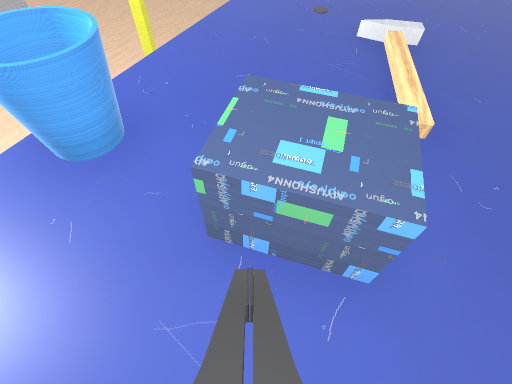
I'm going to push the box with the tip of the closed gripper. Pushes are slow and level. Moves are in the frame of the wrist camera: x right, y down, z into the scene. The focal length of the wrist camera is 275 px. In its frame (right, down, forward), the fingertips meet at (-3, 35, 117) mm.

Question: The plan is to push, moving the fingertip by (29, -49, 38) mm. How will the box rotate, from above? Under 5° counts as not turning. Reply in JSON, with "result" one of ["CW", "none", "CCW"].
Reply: {"result": "none"}

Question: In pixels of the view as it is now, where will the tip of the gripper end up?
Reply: (303, 167)

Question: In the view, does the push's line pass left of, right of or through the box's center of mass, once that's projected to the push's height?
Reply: Through it
